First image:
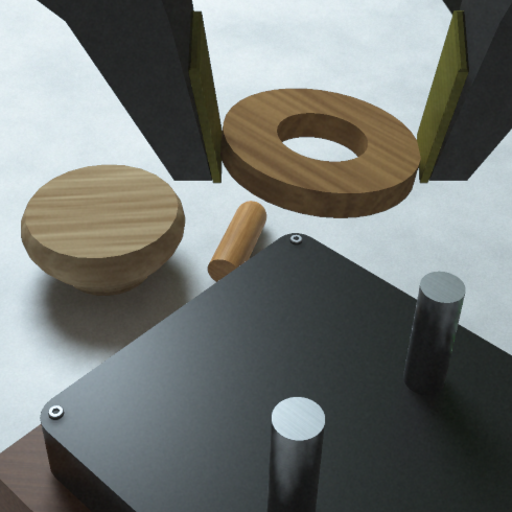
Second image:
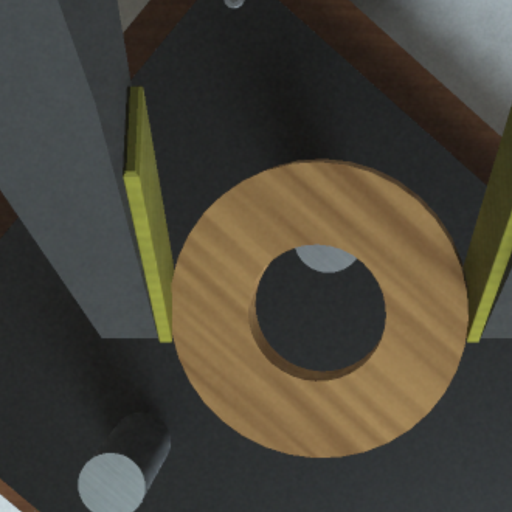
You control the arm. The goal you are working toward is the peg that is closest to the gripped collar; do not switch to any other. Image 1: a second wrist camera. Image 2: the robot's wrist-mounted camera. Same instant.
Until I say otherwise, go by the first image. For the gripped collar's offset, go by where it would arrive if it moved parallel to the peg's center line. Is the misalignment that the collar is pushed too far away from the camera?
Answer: Yes

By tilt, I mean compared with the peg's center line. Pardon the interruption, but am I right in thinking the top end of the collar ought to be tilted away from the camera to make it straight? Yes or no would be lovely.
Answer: No

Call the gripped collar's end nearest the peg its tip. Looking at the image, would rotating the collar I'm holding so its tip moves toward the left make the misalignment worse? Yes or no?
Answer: Yes
